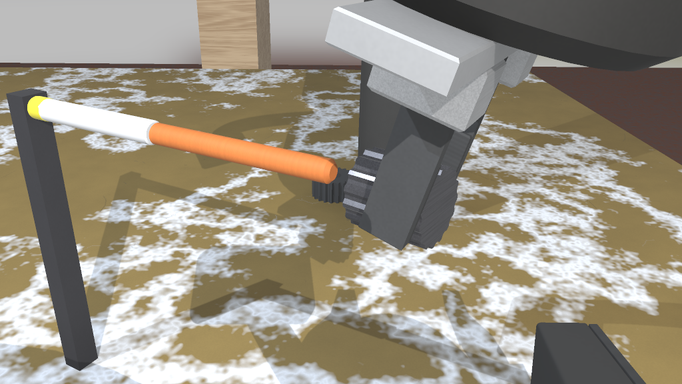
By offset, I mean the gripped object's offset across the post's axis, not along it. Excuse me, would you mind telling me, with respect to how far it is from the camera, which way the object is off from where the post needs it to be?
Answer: Too near the camera
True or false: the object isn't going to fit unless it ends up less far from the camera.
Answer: False
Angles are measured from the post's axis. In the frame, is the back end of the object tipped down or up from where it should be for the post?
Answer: down
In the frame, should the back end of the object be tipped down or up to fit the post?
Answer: up
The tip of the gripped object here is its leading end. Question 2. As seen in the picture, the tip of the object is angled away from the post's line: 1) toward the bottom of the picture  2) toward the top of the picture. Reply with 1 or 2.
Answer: 2
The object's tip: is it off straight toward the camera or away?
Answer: Away, by 5°.
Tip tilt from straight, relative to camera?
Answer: 5° away from the camera.
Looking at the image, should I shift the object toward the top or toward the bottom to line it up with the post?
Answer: Shift it toward the top of the image.
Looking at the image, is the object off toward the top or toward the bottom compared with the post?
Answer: It's off toward the bottom of the image.
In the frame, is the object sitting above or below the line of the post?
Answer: Below
